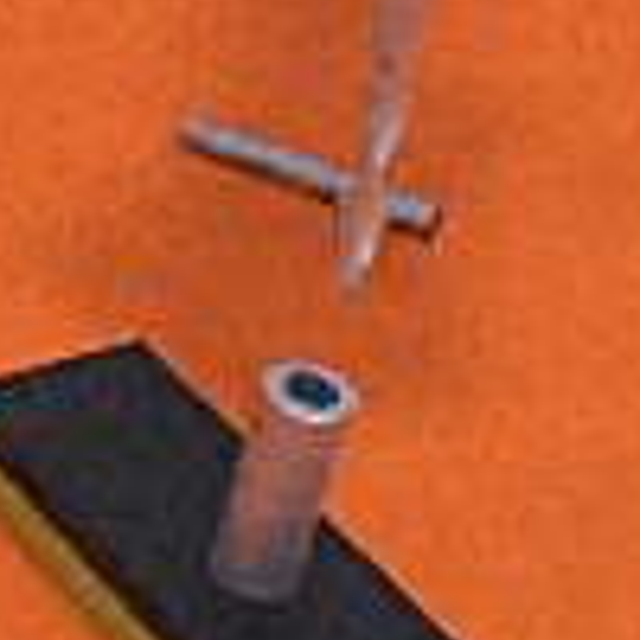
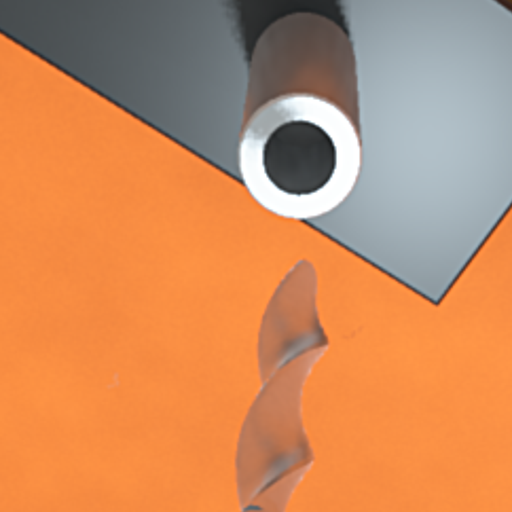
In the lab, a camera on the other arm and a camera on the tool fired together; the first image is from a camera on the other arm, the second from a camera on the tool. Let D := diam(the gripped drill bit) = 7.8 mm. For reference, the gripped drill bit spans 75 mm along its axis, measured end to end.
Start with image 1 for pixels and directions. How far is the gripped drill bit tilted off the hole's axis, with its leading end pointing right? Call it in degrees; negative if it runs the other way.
5
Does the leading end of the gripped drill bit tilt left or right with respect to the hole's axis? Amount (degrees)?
5° right
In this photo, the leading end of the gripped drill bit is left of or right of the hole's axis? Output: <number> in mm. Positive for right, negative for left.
0
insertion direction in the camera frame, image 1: [-0.26, 0.72, 0.64]
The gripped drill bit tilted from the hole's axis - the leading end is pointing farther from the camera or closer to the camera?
farther
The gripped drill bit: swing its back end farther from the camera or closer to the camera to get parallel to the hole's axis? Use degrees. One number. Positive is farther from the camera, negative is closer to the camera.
8
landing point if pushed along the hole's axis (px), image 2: [304, 209]
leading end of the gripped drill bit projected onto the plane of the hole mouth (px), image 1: [302, 411]
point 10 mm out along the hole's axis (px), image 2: [298, 187]
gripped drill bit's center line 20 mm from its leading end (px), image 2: [284, 396]
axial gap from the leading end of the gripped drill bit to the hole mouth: 25 mm
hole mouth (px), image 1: [311, 390]
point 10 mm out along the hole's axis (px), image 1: [327, 339]
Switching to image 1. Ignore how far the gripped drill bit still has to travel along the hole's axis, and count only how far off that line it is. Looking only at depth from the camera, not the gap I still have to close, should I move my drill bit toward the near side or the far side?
Toward the far side.
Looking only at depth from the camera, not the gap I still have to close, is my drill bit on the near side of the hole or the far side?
It's on the near side.
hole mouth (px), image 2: [299, 158]
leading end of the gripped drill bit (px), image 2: [301, 289]
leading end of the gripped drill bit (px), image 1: [344, 282]
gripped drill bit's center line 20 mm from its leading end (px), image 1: [366, 175]
